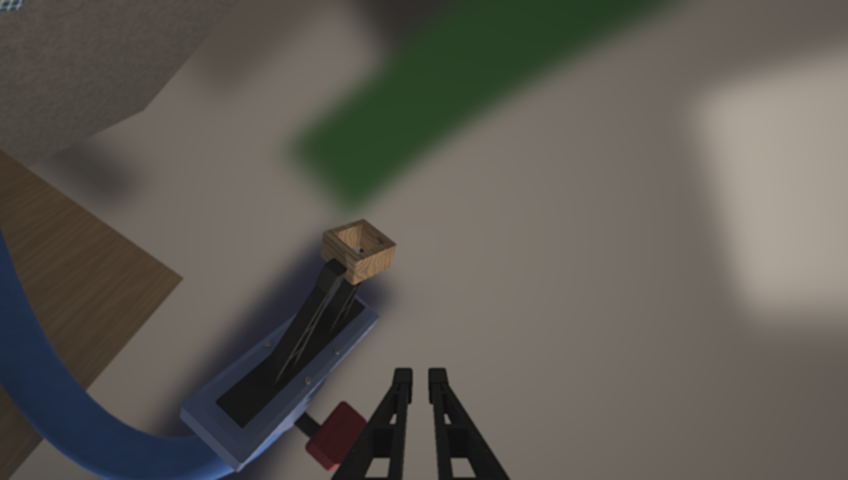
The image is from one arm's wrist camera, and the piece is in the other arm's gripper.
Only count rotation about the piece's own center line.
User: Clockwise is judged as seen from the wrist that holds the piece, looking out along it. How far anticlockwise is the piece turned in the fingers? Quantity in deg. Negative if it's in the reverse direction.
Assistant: 15
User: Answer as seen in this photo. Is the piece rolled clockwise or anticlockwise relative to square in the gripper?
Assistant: Clockwise
